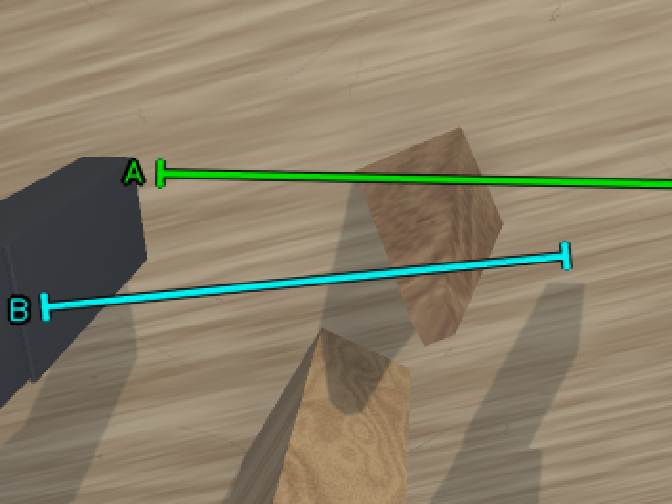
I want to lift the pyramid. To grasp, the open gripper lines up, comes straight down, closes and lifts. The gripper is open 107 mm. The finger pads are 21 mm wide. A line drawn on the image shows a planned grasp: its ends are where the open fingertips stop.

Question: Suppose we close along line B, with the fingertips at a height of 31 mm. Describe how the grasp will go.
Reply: It's held firmly, and lifts cleanly.
